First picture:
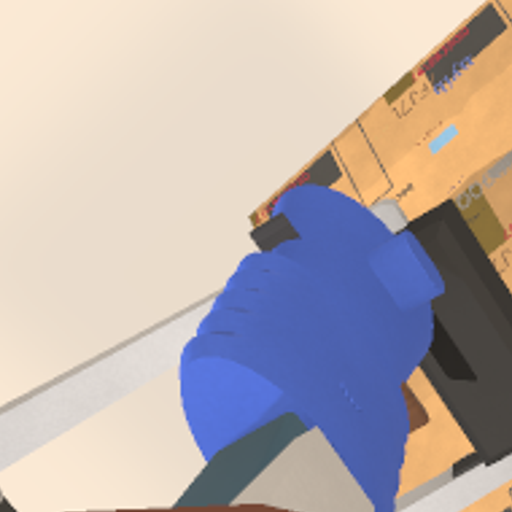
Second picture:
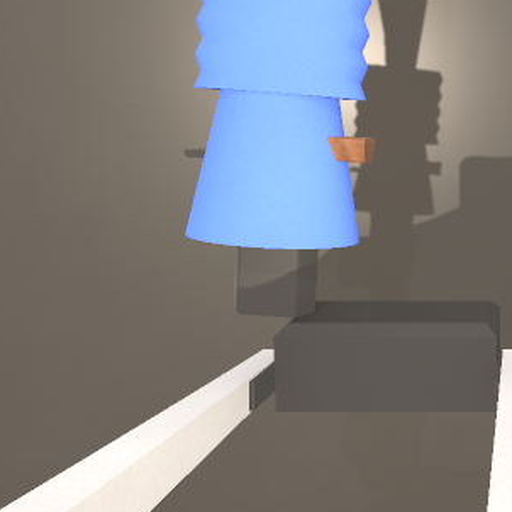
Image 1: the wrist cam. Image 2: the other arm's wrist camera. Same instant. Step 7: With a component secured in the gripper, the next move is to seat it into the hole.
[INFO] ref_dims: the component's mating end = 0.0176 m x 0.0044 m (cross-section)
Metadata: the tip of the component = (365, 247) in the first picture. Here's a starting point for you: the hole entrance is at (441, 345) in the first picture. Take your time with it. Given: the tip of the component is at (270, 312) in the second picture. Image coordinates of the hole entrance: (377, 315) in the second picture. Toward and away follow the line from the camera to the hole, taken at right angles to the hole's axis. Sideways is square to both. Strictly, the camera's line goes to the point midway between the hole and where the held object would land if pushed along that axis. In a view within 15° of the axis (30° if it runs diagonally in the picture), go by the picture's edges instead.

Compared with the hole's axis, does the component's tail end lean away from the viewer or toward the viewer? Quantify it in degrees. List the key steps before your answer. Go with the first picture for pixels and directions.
Tip at (365, 247)
50 mm back along its center line: (320, 370)
If it were straight, that would be at (301, 350)
The difference has a component of 11.9 px away from the viewer
At about 6.86 px/mm, that's 11.9 / 6.86 = 1.7 mm
Its tail end leans asin(1.7 / 50) = 2° that way, so its tip points toward the viewer
Final answer: away, 2 deg

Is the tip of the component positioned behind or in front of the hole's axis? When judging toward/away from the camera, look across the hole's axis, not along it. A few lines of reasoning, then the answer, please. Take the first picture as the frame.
The first picture: tip at (365, 247), hole at (441, 345)
The second picture: tip at (270, 312), hole at (377, 315)
Let g be the gap along the axis, d the offset away from the first picture's camera, and s the offset to the right in the first picture
s ≈ -19.2 mm
In the first picture it looks -12.7 mm out along the axis: 0.37 g + 0.92 d + 0.12 s = -12.7
In the second picture it looks 2.4 mm out along the axis: 0.95 g - 0.3 d + 0.11 s = 2.4
Solving: g = 1.0 mm, d = -11.7 mm
Final answer: in front

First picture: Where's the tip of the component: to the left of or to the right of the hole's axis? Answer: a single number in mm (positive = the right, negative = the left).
-19.2

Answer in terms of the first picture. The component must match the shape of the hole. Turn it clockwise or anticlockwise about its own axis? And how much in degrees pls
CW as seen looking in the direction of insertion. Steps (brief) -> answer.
Across its tip, its midline runs from (339, 209) to (391, 284)
Matched to the hole, that would run from (339, 209) to (391, 284)
So it's rolled about 0°
Final answer: 0 deg

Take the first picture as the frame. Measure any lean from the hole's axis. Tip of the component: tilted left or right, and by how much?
Left by 4°

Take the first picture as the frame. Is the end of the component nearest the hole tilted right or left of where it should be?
left

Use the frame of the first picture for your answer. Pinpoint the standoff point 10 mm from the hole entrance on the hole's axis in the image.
(435, 366)

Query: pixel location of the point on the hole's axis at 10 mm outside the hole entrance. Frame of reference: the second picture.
(376, 269)

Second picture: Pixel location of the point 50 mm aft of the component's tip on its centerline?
(281, 75)

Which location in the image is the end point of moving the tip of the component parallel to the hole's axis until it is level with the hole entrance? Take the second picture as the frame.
(270, 317)

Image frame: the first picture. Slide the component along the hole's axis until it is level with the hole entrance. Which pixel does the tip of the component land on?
(366, 245)
